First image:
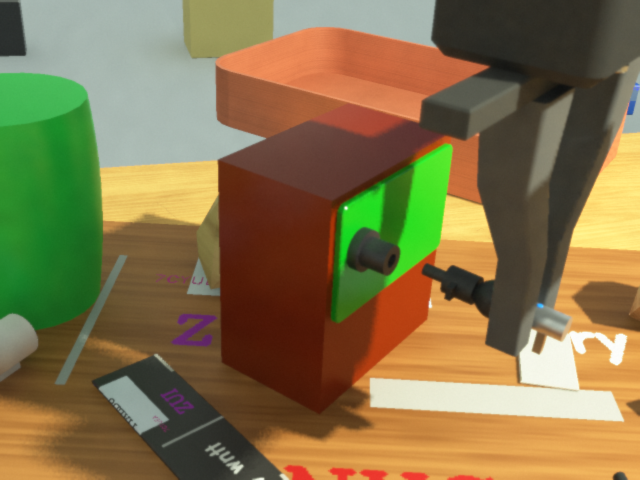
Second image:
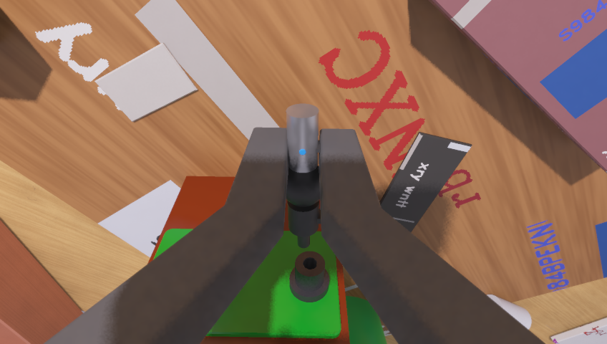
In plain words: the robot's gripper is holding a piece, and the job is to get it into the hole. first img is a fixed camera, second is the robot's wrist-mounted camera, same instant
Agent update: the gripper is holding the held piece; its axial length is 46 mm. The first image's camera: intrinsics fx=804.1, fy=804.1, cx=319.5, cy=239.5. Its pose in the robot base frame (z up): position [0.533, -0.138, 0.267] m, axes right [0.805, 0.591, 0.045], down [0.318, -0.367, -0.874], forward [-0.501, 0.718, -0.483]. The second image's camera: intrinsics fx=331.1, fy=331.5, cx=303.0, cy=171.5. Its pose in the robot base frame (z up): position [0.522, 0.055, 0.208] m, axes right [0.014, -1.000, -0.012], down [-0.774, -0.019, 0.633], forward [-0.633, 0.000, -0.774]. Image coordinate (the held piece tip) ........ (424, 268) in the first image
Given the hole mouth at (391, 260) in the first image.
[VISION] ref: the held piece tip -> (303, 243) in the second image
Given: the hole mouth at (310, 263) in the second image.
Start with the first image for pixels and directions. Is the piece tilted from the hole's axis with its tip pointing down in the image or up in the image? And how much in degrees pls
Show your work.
Tip at (424, 268)
30 mm back along its center line: (515, 307)
If it were straight, that would be at (515, 303)
The difference has a component of 3.6 px down in the image
At about 3.47 px/mm, that's 3.6 / 3.47 = 1.0 mm
Its tail end leans asin(1.0 / 30) = 2° that way, so its tip points up in the image
=> 2 deg up

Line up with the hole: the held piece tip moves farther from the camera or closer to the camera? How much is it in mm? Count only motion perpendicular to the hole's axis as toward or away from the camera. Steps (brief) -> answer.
The first image: tip at (424, 268), hole at (391, 260)
The second image: tip at (303, 243), hole at (310, 263)
Let g be the gap along the axis, d the offset away from the first image's camera, and s the offset downward in the first image
s ≈ -1.3 mm
In the first image it looks 10.2 mm out along the axis: 0.91 g + 0.42 d = 10.2
In the second image it looks -2.3 mm across the axis (right is positive): -0.86 d + 0.51 s = -2.3
Solving: g = 10.3 mm, d = 1.9 mm
=> 1.9 mm closer

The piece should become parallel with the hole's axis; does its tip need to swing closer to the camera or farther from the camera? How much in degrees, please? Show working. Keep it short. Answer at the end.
Tip at (424, 268)
30 mm back along its center line: (515, 307)
If it were straight, that would be at (515, 303)
The difference has a component of 1.4 px farther from the camera
At about 0.97 px/mm, that's 1.4 / 0.97 = 1.4 mm
Its tail end leans asin(1.4 / 30) = 3° that way, so its tip points closer to the camera
=> 3 deg farther

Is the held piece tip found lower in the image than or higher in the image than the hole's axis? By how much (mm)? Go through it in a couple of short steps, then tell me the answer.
Tip at (424, 268), hole at (391, 260)
Gap along the axis ≈ 10.4 mm
Pushed straight in, it lands at (395, 257)
Its miss has a component of 4.2 px up in the image
Scale that way ≈ 3.21 px/mm
Offset = 4.2 / 3.21 = 1.3 mm
=> 1.3 mm higher
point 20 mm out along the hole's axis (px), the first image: (448, 282)
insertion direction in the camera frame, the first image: [-0.81, -0.32, 0.50]
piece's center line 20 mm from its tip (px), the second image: (303, 194)
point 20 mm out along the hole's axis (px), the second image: (311, 222)
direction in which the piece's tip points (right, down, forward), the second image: [0.01, 0.81, 0.59]
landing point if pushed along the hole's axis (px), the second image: (303, 263)

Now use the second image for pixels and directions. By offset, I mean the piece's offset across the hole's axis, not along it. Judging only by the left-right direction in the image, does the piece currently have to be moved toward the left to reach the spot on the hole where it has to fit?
No

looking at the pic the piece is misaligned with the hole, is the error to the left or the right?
to the left

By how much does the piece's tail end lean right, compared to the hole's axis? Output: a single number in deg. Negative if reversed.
-1
